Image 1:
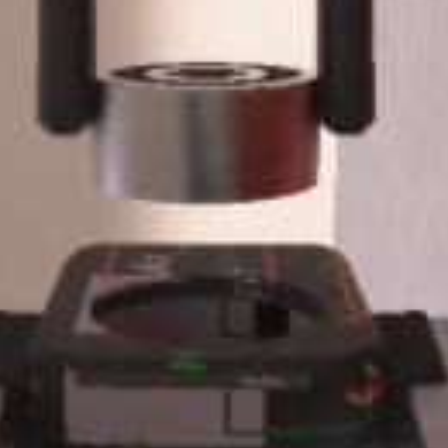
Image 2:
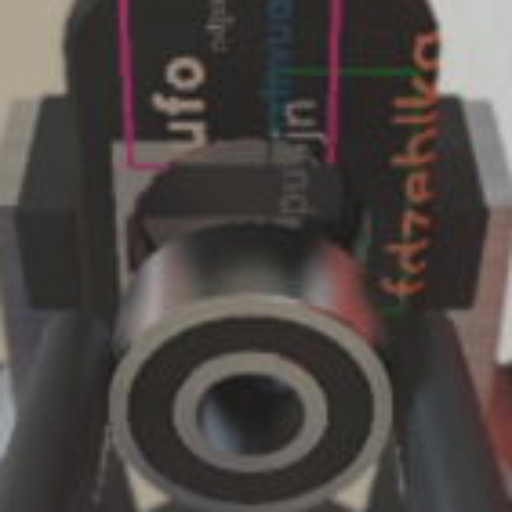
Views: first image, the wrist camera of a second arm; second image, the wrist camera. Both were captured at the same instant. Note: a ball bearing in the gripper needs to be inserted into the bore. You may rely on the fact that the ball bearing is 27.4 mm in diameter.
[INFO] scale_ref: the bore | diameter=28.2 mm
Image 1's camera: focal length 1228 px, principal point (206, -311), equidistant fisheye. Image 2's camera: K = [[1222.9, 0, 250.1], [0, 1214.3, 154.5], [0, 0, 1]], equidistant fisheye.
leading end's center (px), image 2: (250, 334)
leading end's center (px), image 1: (205, 179)
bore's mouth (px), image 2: (250, 250)
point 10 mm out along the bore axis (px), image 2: (250, 299)
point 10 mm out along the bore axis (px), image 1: (205, 231)
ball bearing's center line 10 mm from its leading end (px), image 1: (205, 99)
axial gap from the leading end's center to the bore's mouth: 16.7 mm
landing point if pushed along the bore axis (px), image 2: (250, 250)
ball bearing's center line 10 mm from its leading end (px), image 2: (250, 394)
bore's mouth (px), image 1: (205, 307)

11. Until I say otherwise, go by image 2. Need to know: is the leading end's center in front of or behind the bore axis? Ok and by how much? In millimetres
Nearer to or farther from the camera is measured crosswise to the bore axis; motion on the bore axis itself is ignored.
0.0 mm
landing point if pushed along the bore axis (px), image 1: (205, 307)

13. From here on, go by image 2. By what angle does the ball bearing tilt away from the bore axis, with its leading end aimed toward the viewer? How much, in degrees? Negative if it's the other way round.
0
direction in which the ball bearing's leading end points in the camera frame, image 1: [0.00, 0.98, -0.19]
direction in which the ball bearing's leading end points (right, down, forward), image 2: [0.00, -0.46, 0.89]
